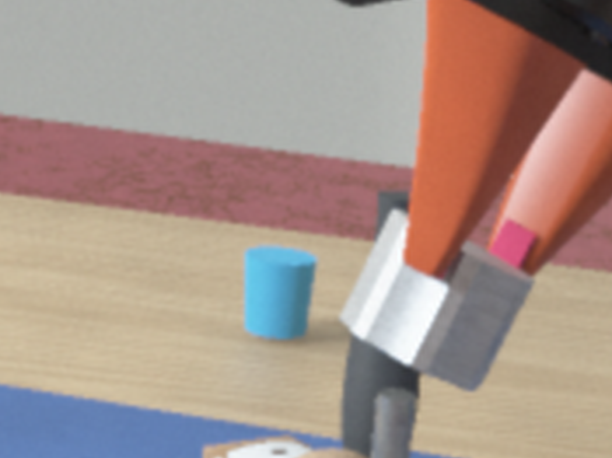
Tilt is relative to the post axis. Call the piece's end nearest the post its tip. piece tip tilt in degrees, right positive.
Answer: -20.6
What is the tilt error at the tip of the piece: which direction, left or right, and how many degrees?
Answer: Left, 20.6°
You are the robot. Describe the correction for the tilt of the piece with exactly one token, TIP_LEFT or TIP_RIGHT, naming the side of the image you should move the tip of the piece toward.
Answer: TIP_RIGHT
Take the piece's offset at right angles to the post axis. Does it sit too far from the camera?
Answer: Yes.
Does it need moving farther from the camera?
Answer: No.
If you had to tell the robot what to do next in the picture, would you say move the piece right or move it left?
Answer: I'd say move it left.
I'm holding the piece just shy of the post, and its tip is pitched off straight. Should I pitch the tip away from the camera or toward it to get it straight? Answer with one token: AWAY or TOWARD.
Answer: AWAY
